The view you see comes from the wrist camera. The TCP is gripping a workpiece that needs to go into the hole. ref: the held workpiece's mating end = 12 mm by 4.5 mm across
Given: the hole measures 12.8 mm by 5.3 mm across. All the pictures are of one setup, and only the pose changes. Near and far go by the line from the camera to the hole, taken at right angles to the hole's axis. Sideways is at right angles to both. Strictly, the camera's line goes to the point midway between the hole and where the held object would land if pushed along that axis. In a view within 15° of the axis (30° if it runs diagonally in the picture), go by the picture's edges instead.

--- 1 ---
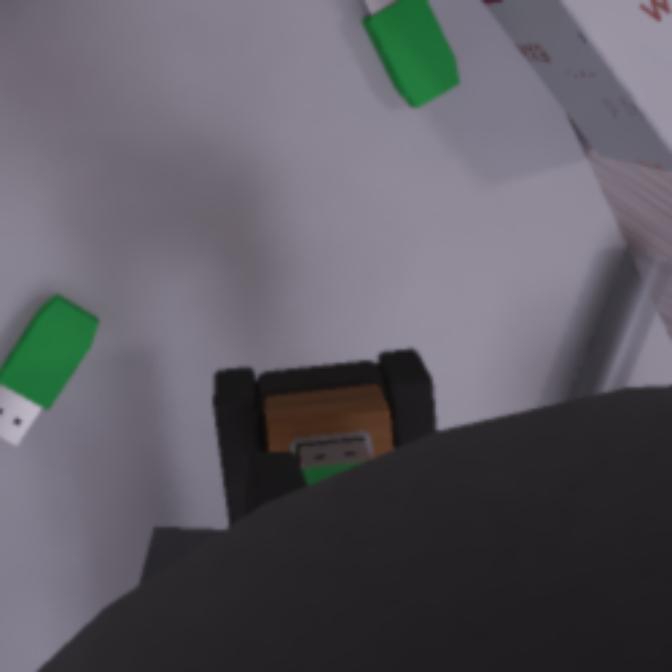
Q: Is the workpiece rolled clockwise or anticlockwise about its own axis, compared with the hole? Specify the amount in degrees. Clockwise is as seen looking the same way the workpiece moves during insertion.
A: 0.0 degrees
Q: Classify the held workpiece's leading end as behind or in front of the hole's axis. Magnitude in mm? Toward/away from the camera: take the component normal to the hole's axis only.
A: 0.2 mm behind
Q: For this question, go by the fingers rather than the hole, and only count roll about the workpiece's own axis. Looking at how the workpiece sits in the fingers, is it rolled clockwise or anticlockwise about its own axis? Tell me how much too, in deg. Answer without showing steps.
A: 8.8 degrees anticlockwise
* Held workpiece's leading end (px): (333, 454)
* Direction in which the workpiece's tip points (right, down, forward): [0.04, -0.20, 0.98]

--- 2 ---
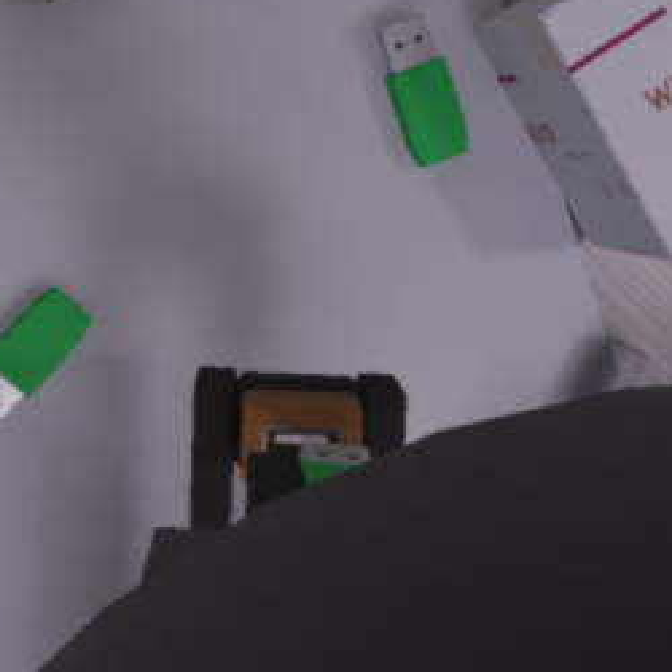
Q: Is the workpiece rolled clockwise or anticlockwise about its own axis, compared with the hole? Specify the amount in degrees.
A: 4.8 degrees clockwise
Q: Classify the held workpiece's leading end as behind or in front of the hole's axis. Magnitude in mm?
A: 1.3 mm behind
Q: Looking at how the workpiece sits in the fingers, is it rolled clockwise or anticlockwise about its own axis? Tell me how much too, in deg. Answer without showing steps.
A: 4.8 degrees clockwise
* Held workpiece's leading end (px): (332, 454)
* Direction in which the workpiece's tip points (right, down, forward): [0.04, -0.20, 0.98]

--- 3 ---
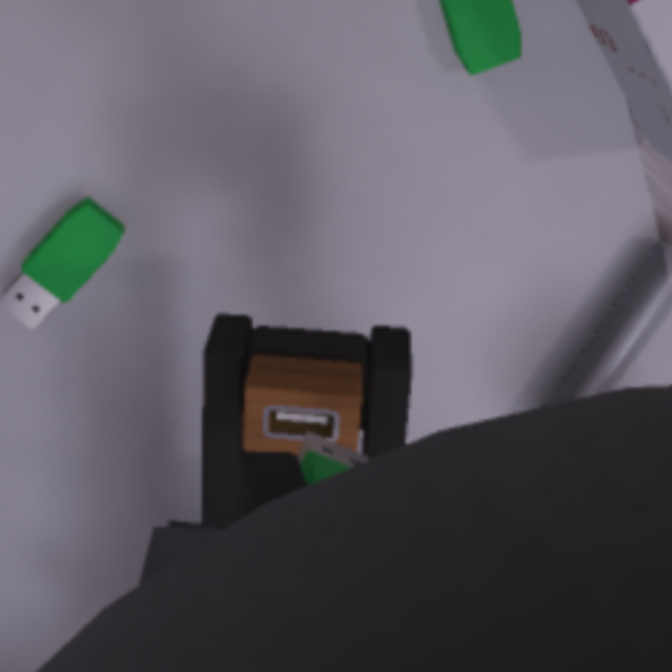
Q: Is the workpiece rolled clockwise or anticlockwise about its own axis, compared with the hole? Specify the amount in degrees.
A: 22.2 degrees clockwise
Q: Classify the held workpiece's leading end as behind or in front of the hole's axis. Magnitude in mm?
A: 1.9 mm in front
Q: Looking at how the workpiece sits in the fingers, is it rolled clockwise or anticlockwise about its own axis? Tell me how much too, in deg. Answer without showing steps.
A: 22.2 degrees clockwise
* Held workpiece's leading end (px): (332, 454)
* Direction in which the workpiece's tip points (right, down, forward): [0.04, -0.20, 0.98]

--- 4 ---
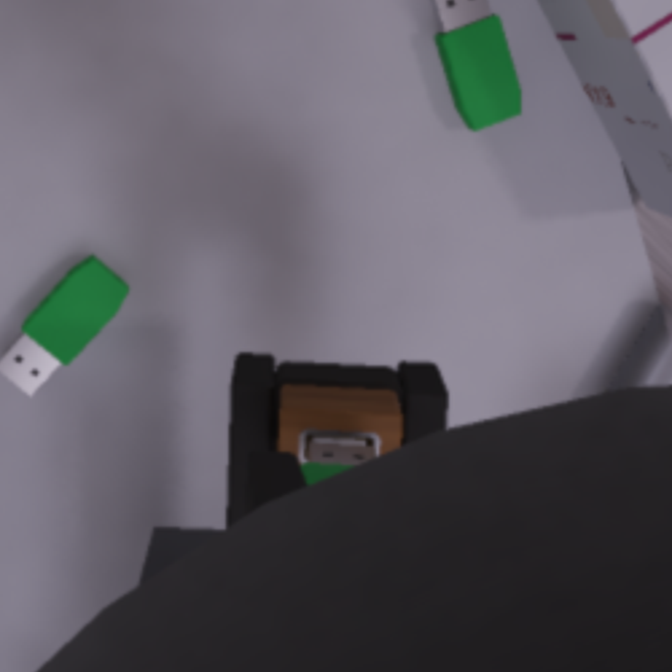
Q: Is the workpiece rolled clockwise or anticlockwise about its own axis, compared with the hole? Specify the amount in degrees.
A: 0.0 degrees
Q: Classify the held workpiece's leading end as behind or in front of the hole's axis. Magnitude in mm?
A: 0.1 mm in front
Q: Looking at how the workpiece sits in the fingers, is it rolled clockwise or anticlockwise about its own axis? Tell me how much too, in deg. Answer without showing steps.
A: 0.0 degrees
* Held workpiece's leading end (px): (341, 455)
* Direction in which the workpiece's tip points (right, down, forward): [0.10, -0.19, 0.98]

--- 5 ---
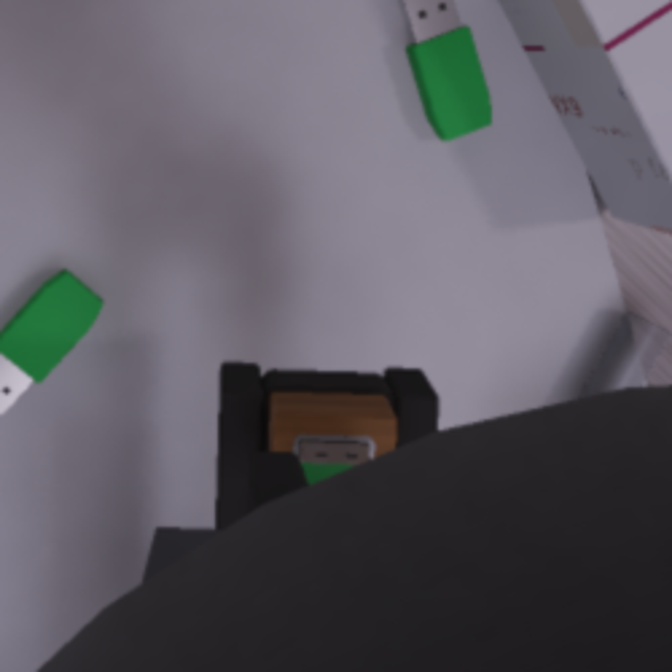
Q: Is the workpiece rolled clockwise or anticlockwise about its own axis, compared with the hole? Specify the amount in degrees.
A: 0.0 degrees
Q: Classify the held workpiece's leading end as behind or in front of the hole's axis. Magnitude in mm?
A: 0.2 mm in front
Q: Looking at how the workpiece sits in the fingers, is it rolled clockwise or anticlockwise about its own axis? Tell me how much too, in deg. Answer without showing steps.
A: 0.0 degrees
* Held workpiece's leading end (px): (332, 454)
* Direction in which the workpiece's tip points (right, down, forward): [0.04, -0.20, 0.98]

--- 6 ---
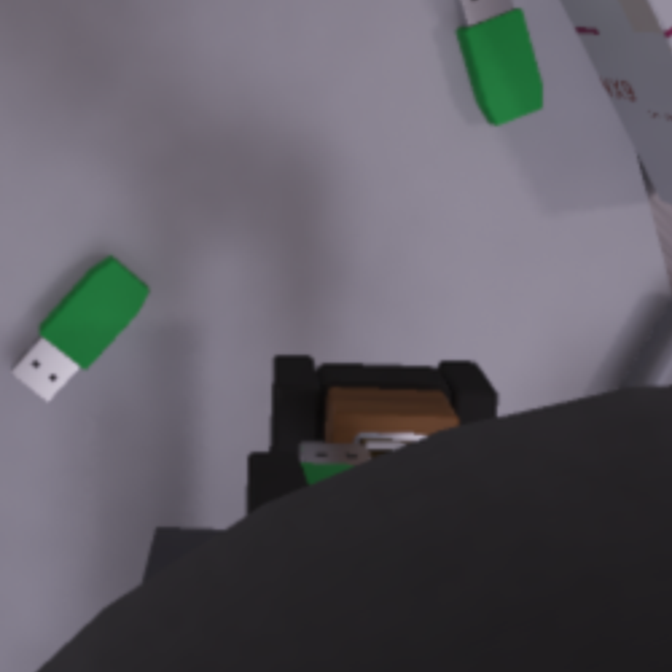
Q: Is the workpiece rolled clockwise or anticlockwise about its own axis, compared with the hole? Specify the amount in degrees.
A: 0.0 degrees
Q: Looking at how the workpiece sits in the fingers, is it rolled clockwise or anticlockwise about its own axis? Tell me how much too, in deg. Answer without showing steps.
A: 0.0 degrees
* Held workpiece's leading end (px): (332, 454)
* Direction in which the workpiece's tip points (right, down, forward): [0.04, -0.20, 0.98]

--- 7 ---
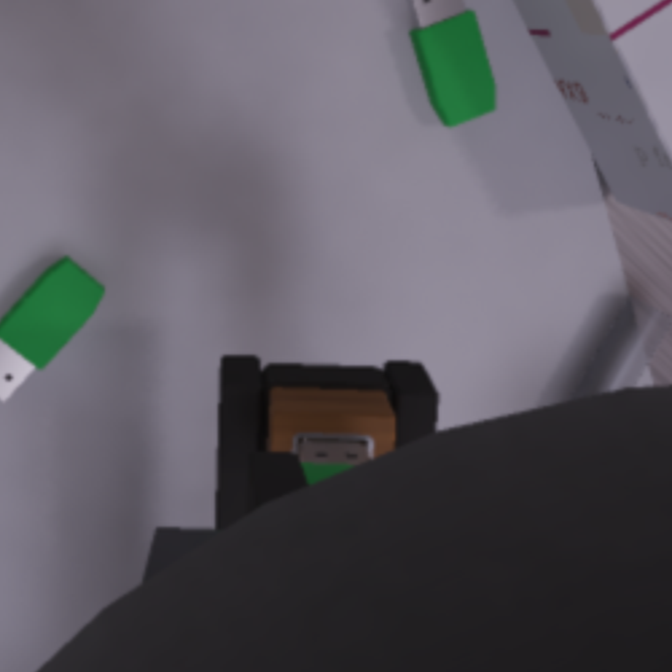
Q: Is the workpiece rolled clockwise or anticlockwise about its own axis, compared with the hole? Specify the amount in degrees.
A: 0.0 degrees
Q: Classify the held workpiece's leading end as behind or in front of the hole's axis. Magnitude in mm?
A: 0.0 mm
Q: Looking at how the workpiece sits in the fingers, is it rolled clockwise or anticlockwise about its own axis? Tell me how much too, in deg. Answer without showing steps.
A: 0.0 degrees
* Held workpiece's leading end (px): (332, 454)
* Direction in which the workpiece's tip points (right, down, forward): [0.04, -0.20, 0.98]

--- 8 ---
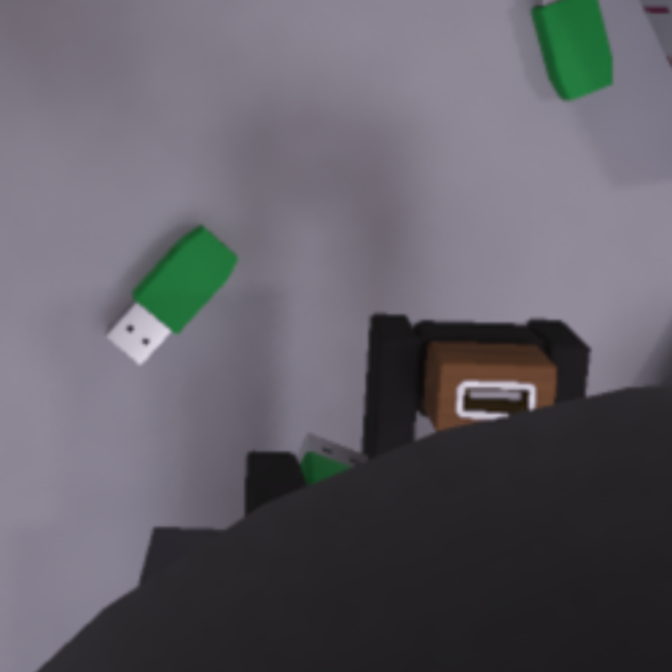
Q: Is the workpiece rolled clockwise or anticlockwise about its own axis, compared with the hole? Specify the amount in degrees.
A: 20.6 degrees clockwise
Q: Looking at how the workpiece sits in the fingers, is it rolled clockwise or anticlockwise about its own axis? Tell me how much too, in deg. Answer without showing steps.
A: 20.6 degrees clockwise
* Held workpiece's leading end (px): (332, 454)
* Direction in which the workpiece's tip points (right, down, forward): [0.04, -0.20, 0.98]
